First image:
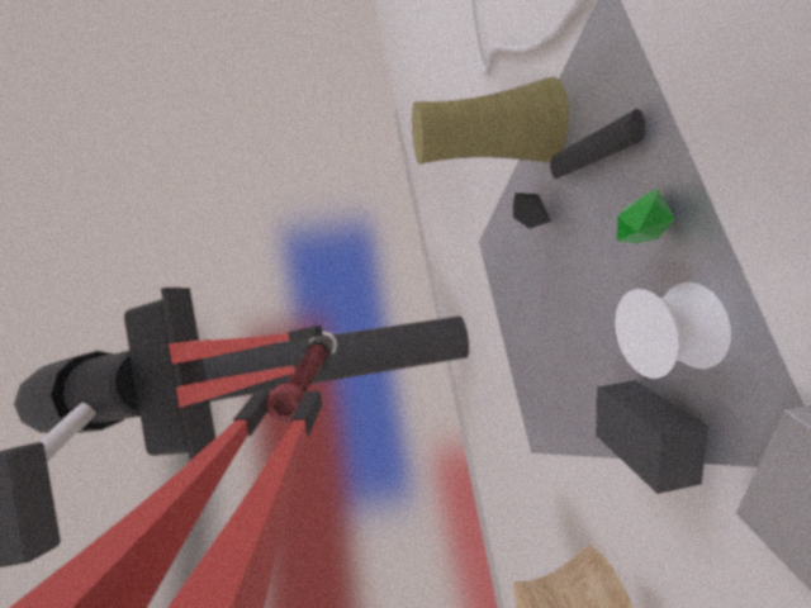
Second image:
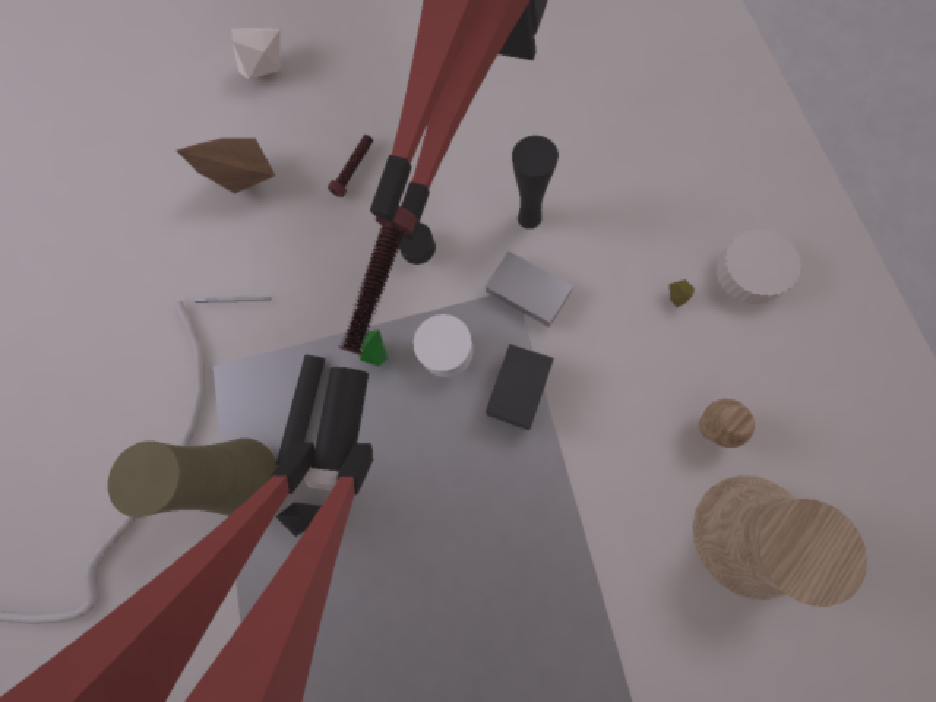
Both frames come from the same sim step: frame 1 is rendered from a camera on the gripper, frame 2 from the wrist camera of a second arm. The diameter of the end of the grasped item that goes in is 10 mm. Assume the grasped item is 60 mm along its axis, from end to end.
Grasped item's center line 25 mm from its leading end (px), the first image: [305, 372]
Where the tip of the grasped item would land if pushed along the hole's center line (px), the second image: [346, 371]
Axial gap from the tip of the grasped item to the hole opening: 8.2 mm
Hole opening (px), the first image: [317, 353]

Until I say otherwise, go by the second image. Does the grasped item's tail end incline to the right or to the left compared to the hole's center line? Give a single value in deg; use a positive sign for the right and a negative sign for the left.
+9
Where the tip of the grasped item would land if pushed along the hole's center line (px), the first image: [318, 350]
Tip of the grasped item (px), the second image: [350, 351]
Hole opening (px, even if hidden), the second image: [349, 371]

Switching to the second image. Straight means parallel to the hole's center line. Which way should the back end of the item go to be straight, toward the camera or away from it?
Away from the camera, by 15°.

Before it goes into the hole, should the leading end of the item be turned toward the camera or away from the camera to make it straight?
toward
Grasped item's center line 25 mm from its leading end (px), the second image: [370, 292]
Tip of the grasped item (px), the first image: [317, 352]
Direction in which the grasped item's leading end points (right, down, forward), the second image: [-0.32, 0.95, -0.02]

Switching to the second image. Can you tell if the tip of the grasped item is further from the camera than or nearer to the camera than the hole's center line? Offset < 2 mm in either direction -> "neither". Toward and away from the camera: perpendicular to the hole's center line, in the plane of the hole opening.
neither

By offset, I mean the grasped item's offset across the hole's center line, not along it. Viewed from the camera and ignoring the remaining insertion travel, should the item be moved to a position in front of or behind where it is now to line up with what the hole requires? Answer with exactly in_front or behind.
in_front
